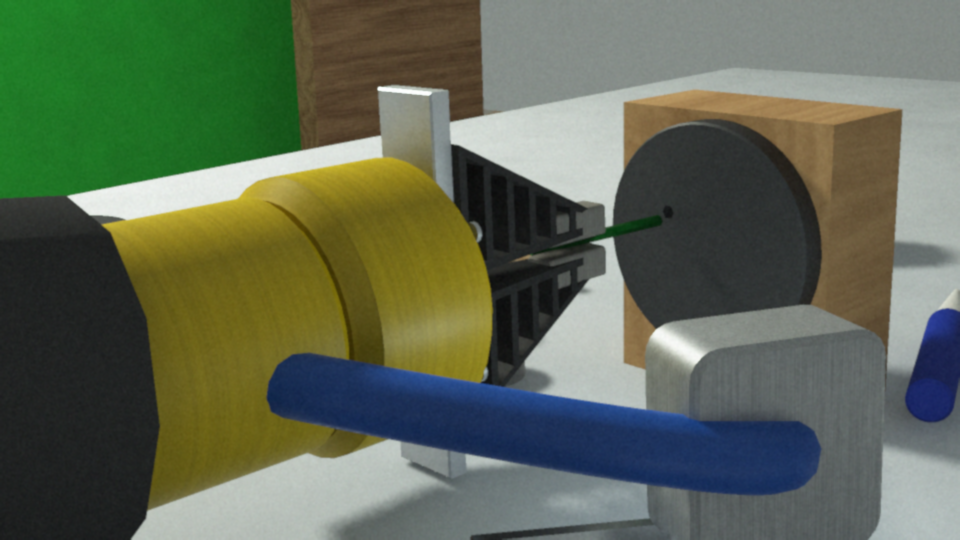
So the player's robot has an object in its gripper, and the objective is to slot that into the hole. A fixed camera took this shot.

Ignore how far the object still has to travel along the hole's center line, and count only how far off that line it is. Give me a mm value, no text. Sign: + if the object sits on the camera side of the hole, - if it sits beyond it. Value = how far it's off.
-1.6
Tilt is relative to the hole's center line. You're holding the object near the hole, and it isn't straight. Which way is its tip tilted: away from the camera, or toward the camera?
toward
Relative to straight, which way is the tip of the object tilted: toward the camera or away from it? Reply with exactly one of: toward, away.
toward
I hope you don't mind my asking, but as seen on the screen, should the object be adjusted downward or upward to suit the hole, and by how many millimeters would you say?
Upward, 1.6 mm
